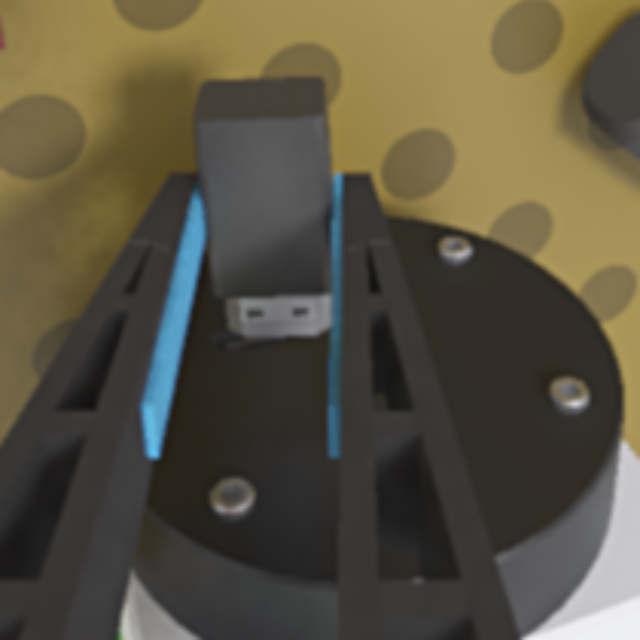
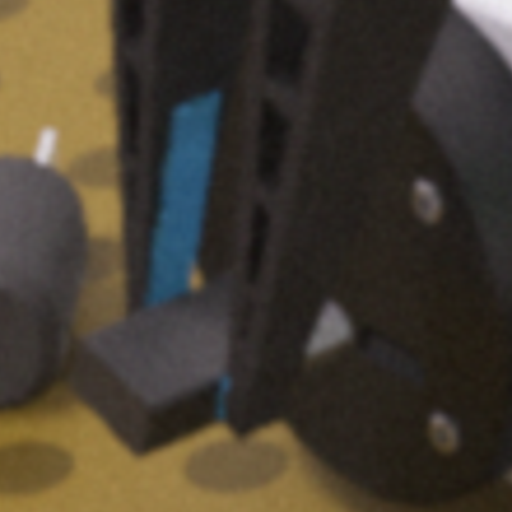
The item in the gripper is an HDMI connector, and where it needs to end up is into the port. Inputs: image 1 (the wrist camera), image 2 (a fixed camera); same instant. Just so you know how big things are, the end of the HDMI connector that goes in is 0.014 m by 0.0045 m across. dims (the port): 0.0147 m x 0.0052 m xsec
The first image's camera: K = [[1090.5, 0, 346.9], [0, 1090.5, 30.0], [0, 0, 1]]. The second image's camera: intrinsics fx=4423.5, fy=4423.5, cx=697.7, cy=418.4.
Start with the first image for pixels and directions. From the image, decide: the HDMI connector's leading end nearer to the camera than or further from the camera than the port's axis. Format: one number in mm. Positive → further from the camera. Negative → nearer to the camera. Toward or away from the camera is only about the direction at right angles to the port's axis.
-12.4

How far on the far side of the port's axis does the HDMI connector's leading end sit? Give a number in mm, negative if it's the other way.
-12.4
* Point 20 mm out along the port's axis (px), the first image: (255, 222)
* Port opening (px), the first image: (262, 333)
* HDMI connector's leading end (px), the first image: (280, 325)
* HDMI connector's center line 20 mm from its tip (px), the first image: (270, 205)

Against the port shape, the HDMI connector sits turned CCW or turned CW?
CW
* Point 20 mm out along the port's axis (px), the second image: (275, 406)
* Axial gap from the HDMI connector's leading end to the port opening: 11.5 mm
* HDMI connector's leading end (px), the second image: (320, 305)
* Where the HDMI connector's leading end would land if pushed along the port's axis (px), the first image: (284, 390)
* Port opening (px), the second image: (390, 354)
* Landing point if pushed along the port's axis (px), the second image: (386, 275)
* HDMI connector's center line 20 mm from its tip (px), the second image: (205, 356)

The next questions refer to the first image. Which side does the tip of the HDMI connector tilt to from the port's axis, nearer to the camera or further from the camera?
Further

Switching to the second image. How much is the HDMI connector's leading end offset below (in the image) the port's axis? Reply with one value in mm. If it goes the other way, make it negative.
-10.1

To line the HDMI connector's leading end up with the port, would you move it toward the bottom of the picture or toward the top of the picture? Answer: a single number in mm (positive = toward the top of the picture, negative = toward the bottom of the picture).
-10.1

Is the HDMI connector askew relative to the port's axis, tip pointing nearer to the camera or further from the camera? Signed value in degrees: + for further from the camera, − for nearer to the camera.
3

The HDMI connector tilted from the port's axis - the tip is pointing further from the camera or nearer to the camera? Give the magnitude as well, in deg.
Further, 3°
